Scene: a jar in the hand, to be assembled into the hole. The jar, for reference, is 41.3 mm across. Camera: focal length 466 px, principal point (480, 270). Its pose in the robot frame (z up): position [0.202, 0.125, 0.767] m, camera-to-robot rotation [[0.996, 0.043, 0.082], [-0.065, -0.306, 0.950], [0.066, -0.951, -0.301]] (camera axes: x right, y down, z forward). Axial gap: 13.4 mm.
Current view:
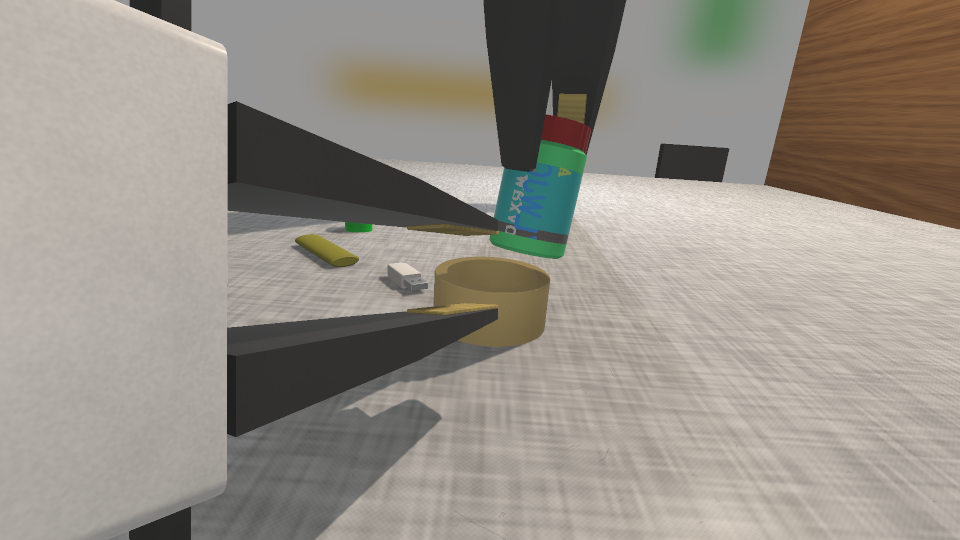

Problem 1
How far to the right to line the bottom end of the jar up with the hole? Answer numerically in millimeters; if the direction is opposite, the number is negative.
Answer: -17
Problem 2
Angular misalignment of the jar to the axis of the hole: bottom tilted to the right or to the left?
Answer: Left
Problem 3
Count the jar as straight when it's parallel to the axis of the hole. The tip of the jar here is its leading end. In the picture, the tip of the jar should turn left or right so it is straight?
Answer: right
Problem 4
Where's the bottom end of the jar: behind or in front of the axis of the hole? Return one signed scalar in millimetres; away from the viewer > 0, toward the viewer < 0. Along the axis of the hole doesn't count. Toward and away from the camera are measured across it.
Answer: 2
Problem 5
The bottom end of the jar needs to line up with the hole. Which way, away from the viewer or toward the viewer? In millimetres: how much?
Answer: Toward, 2 mm
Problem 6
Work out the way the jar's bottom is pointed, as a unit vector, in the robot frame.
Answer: [-0.15, -0.14, -0.98]
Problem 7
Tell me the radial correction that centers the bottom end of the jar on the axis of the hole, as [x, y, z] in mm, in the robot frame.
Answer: [-17.0, 0.5, 0.0]
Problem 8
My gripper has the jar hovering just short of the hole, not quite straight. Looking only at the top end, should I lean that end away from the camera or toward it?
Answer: Toward the camera.
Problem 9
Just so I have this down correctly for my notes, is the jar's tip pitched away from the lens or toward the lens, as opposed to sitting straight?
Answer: Toward
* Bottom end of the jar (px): (525, 250)
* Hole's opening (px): (492, 272)
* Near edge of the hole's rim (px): (489, 287)
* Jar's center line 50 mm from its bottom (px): (545, 158)
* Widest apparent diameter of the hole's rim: 91 px
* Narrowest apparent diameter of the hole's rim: 28 px
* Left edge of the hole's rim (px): (447, 268)
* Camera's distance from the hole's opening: 25.7 cm
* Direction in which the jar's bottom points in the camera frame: [-0.20, 0.97, 0.15]
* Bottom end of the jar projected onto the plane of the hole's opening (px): (523, 274)
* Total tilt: 12°
